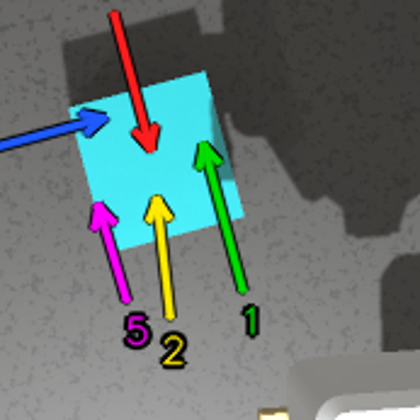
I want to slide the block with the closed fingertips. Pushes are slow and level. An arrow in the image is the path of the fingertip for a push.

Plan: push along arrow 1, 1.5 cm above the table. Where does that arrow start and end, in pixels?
From (242, 289) to (203, 145)

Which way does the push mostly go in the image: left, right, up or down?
up

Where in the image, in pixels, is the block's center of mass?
(154, 160)

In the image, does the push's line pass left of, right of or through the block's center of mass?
Right of it

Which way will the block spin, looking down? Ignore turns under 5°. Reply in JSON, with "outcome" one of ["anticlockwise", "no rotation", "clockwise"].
{"outcome": "anticlockwise"}
